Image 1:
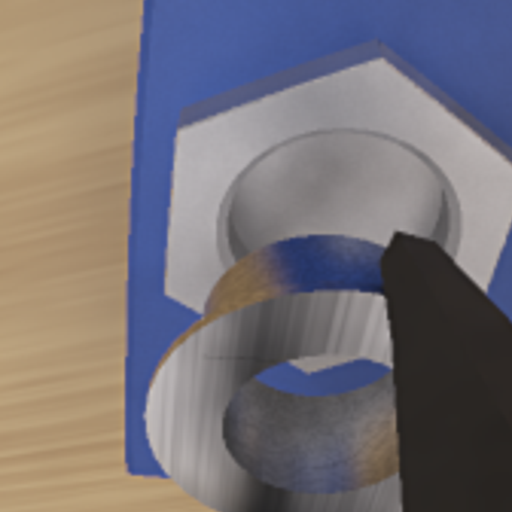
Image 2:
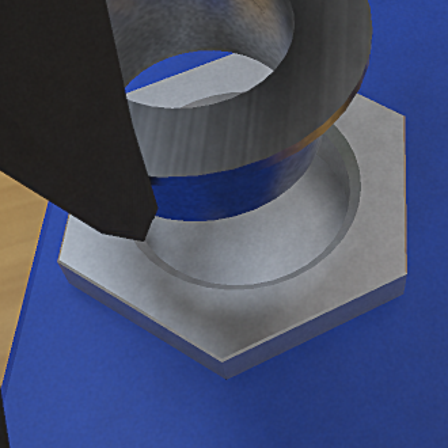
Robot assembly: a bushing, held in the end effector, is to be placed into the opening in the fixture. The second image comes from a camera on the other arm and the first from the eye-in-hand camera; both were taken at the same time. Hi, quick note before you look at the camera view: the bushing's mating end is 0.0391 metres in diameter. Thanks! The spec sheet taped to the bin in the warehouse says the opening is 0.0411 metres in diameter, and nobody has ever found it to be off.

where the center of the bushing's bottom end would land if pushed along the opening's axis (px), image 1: (315, 248)
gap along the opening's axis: 22.6 mm
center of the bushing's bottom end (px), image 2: (204, 120)

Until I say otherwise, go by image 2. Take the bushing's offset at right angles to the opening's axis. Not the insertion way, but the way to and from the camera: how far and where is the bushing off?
2.3 mm too close to the camera

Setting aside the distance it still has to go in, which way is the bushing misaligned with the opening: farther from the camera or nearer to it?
Nearer
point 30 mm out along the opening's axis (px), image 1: (350, 350)
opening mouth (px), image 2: (241, 183)
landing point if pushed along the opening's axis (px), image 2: (219, 197)
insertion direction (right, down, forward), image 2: [-0.02, 0.52, 0.85]
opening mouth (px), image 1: (339, 236)
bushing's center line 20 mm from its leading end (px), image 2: (187, 31)
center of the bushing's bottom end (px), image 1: (320, 331)
